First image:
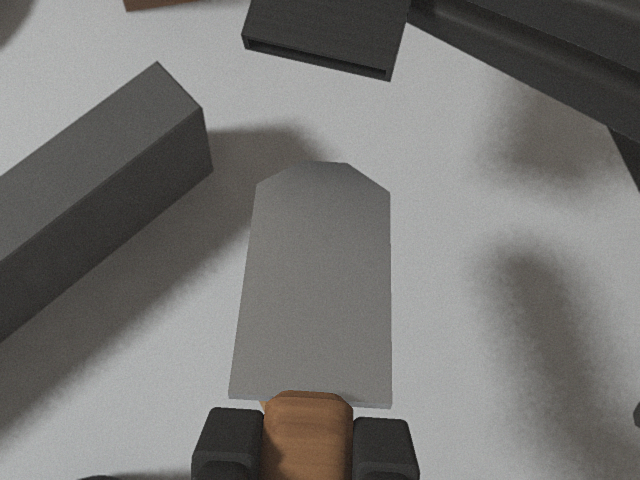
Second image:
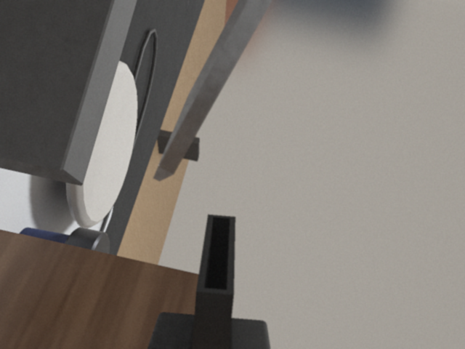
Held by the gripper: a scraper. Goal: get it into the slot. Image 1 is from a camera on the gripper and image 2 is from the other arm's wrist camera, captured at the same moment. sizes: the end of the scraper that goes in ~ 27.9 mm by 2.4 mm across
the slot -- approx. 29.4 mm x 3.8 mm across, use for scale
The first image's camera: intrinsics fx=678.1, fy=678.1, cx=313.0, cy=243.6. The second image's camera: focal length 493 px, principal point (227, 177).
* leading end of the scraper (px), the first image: (324, 163)
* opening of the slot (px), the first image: (316, 58)
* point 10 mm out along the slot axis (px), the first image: (303, 102)
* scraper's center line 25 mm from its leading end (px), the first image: (318, 258)
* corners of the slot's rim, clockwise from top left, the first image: (247, 38), (386, 70), (385, 78), (249, 47)
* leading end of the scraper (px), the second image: (162, 165)
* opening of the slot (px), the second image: (218, 248)
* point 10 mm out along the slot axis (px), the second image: (223, 200)
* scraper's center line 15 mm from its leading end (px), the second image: (201, 93)
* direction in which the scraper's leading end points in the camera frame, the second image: [-0.47, 0.74, 0.48]
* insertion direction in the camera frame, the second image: [-0.08, 0.94, 0.33]
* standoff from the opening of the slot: 18 mm
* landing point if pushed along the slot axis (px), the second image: (158, 259)
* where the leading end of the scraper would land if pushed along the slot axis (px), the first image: (345, 87)
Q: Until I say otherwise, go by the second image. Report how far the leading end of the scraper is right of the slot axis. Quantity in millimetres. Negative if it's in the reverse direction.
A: -11
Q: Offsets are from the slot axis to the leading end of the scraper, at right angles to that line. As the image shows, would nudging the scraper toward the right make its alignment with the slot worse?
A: No
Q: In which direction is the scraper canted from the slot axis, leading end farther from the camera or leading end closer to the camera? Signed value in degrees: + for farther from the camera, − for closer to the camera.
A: 14
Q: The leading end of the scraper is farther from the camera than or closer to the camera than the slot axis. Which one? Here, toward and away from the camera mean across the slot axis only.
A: closer
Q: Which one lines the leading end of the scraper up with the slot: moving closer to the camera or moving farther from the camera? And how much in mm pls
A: 6 mm farther
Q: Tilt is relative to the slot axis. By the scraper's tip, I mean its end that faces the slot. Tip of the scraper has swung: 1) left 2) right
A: 1
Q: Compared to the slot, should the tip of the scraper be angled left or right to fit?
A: Right.
